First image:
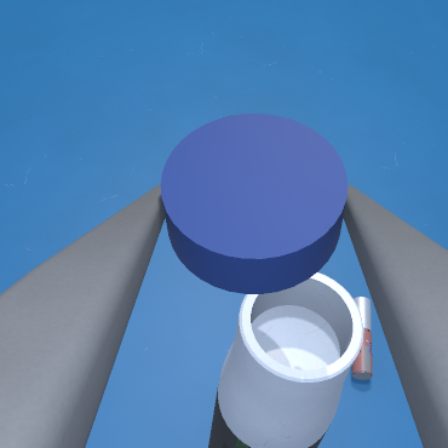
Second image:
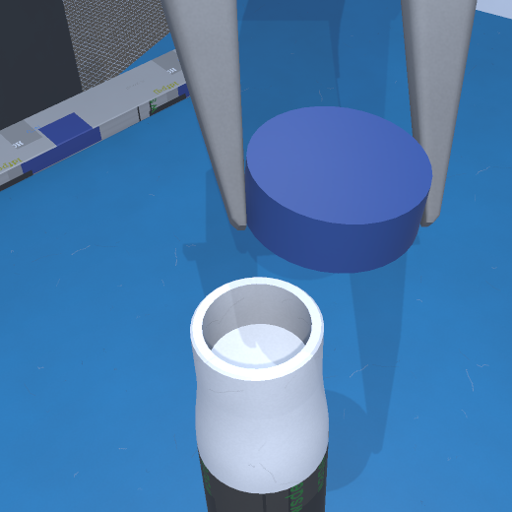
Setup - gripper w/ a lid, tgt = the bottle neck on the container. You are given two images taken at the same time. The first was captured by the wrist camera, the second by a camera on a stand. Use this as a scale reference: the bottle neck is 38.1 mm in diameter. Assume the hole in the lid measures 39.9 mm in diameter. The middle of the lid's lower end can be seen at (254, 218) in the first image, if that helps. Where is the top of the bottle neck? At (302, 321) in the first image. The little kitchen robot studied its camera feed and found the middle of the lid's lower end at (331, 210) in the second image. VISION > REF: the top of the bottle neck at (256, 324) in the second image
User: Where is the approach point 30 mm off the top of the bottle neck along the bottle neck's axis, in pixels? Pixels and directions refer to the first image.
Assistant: (320, 268)
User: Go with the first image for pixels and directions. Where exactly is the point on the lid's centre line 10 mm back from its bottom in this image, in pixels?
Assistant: (254, 194)
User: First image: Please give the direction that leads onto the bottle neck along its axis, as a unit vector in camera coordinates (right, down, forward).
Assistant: [-0.11, 0.62, 0.78]
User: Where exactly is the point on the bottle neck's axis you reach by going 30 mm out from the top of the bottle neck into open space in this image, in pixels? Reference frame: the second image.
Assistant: (253, 250)
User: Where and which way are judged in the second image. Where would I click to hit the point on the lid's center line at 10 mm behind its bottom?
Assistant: (336, 178)
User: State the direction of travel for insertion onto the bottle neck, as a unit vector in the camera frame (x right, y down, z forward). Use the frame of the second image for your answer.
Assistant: [0.01, 0.68, 0.73]
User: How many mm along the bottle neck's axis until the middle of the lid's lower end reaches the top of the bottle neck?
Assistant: 45 mm
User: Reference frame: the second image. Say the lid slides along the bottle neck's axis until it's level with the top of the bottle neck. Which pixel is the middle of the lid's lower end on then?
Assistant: (326, 327)
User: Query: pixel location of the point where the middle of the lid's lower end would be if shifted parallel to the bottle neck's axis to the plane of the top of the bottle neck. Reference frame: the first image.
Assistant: (238, 306)
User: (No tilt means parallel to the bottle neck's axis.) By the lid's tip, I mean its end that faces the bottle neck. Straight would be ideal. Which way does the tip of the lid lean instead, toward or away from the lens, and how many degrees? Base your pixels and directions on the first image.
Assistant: Away from the lens, 1.9°
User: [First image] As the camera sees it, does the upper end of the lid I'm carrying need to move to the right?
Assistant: Yes
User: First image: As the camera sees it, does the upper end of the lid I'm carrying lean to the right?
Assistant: No
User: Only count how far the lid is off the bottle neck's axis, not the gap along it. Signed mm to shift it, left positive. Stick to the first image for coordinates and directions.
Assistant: -20 mm
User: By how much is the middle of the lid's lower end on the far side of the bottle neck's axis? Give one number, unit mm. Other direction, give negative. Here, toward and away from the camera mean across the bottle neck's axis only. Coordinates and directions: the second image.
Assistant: -1
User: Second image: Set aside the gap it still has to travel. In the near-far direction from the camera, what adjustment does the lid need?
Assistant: Move it farther from the camera.
